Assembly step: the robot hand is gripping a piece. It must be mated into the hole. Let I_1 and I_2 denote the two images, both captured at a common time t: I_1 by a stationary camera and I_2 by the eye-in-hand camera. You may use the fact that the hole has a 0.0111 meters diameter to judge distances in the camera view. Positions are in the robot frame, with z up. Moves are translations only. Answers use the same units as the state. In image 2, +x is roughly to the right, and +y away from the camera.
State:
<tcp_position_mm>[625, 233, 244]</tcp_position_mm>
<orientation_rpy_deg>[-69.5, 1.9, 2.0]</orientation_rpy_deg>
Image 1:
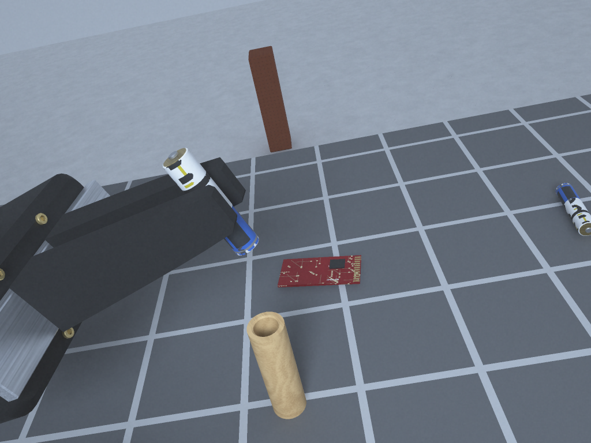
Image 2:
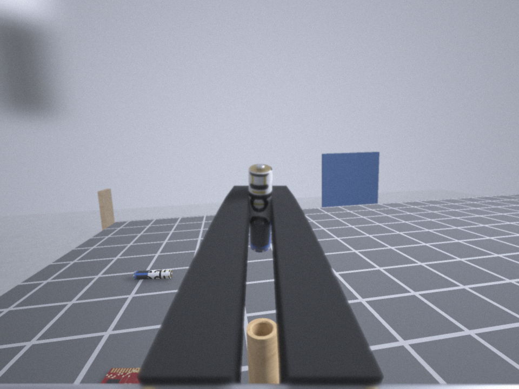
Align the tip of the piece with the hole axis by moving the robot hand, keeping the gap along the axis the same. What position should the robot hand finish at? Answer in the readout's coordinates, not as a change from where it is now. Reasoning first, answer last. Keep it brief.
Now at [625, 233, 244]
Move by [0, -3, 0]
x: 625 + 0 = 625
y: 233 - 3 = 230
z: 244 + 0 = 244
=> [625, 230, 244]
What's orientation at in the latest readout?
[-69.5, 1.9, 2.0]
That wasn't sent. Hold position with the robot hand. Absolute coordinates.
[625, 233, 244]
